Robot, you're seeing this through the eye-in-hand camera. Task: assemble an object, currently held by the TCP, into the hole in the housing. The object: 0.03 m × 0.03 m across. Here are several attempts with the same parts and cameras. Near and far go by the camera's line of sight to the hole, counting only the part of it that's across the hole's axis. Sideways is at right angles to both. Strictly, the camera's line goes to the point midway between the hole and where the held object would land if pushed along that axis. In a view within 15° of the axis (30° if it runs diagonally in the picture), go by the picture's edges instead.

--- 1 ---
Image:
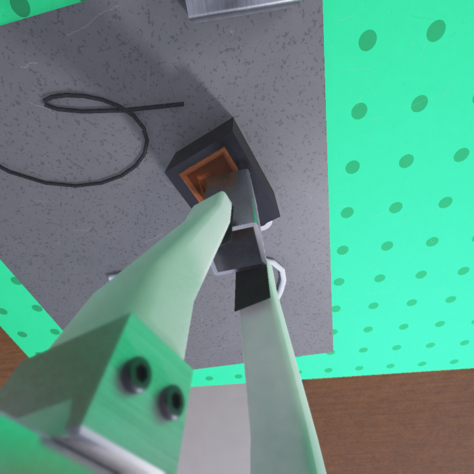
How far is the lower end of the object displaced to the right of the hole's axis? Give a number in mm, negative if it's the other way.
+12.6

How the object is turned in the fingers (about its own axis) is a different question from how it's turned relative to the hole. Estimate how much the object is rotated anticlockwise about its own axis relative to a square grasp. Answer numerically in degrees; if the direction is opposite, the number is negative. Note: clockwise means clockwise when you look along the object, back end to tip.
-16
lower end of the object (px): (232, 192)

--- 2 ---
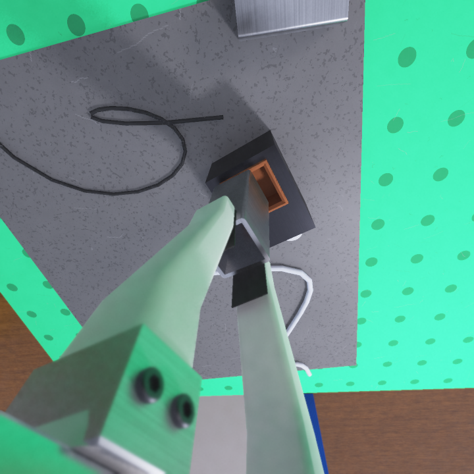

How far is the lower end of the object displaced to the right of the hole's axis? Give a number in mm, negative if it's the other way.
-9.6

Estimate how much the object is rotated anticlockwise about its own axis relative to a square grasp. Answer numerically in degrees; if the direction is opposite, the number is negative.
0
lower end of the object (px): (241, 196)

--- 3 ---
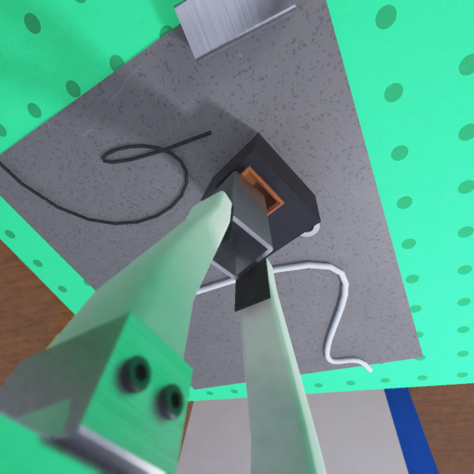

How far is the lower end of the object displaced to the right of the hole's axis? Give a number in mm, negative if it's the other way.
-8.8

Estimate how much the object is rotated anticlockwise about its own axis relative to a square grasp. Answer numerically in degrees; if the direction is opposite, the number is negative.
+18
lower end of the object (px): (236, 198)

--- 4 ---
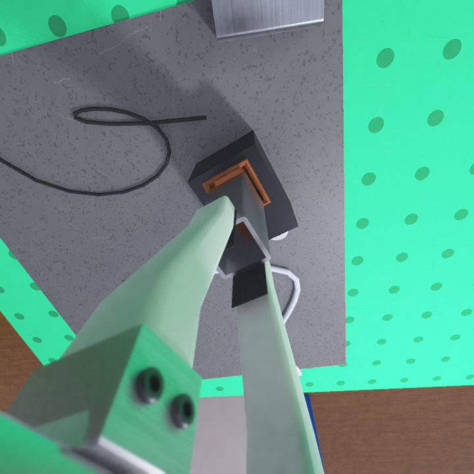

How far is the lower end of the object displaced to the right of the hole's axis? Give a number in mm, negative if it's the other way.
0.0

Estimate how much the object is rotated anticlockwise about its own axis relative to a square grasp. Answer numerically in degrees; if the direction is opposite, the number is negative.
0
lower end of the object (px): (236, 198)

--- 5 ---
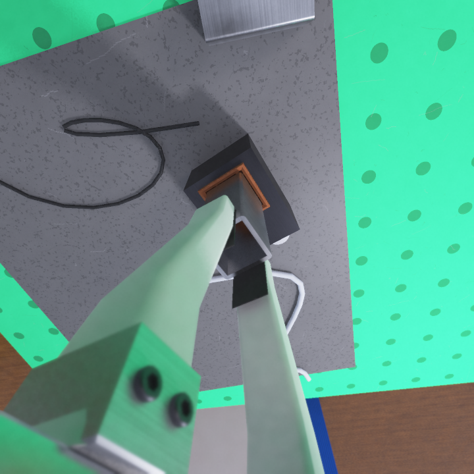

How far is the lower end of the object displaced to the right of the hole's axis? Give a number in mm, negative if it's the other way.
-0.2

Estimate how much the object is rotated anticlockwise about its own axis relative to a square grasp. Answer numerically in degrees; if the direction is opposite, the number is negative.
+3
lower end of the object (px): (234, 199)

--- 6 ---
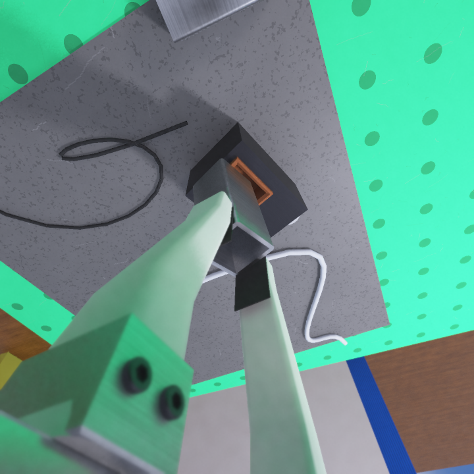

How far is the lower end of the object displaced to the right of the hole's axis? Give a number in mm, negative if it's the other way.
-9.7

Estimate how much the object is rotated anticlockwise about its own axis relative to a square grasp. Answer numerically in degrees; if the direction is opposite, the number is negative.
+15
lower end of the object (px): (222, 185)

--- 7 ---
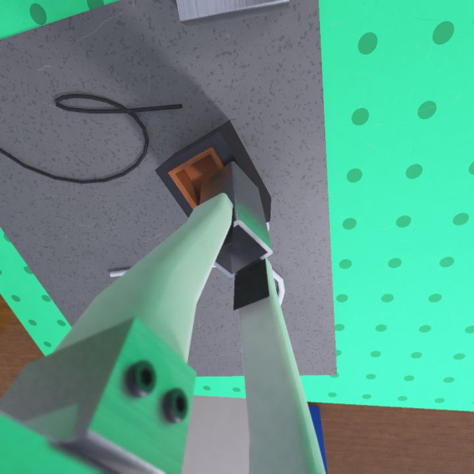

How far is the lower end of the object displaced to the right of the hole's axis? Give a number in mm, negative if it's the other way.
+18.5

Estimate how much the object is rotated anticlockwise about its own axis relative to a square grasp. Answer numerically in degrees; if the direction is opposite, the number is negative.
+10
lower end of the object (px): (230, 188)
